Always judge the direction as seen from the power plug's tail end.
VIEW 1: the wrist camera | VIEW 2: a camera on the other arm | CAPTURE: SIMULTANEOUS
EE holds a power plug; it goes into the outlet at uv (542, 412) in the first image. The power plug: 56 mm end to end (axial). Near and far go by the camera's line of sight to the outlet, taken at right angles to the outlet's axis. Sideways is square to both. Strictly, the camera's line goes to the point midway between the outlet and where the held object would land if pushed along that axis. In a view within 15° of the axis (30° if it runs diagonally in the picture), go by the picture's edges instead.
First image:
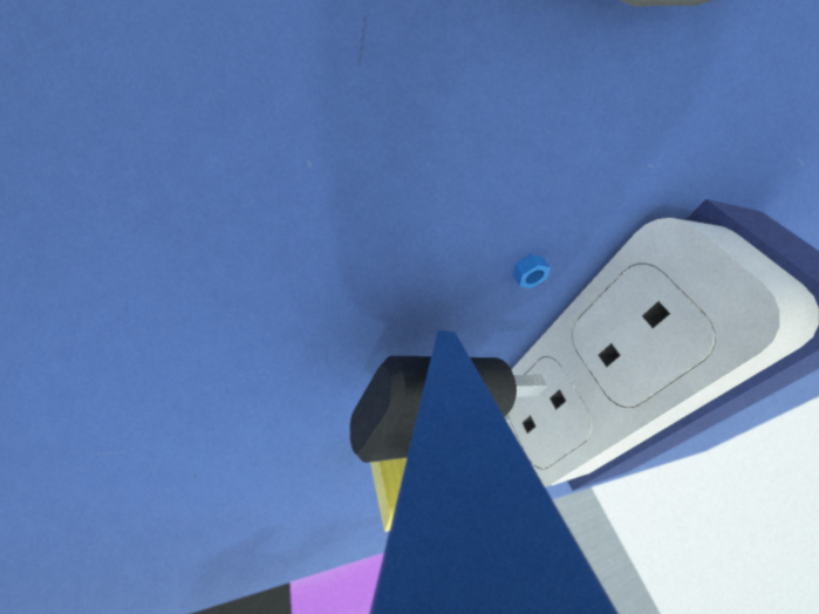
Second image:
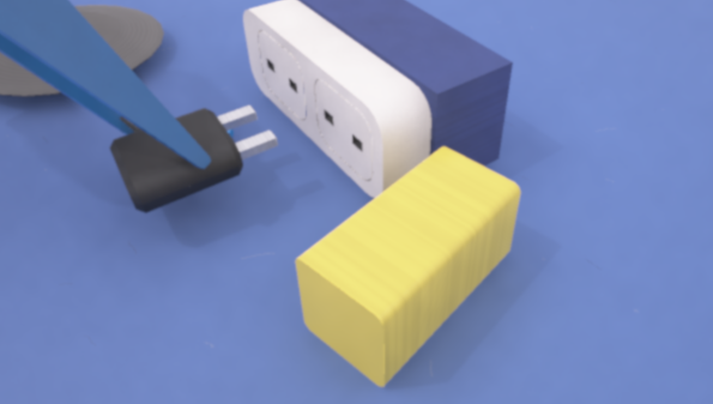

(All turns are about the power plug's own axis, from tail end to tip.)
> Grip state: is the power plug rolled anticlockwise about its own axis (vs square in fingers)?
no
